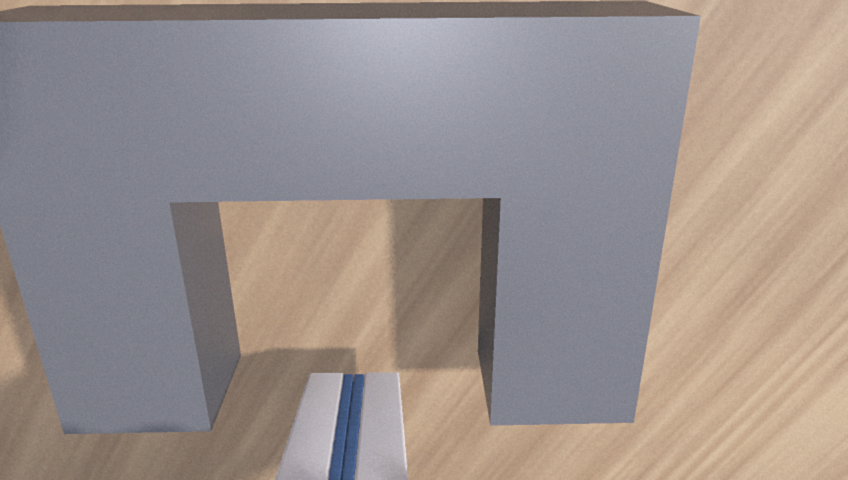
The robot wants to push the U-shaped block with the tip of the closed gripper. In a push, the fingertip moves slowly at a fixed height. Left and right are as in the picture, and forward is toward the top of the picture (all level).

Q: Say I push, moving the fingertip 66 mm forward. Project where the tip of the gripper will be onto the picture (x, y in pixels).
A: (334, 49)

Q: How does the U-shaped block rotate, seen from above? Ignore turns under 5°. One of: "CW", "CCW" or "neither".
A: neither
